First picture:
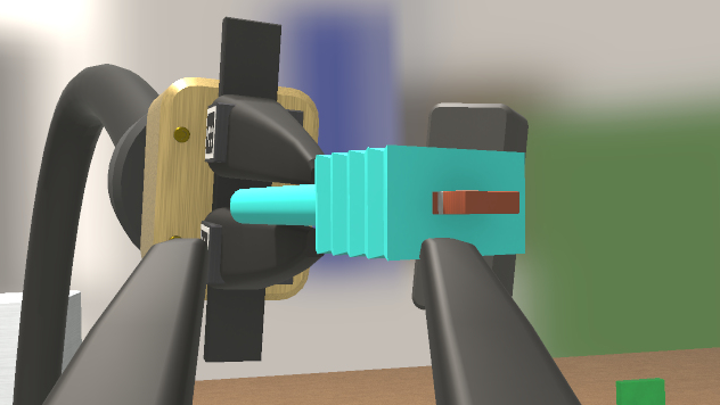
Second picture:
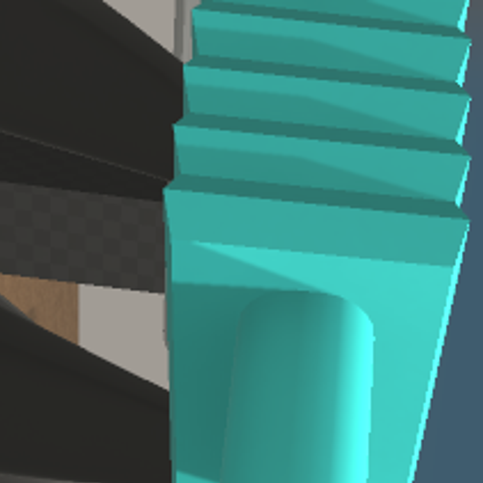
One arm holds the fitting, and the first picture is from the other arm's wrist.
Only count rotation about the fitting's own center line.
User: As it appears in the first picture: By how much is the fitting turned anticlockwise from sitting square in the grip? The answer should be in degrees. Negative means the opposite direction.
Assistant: 2
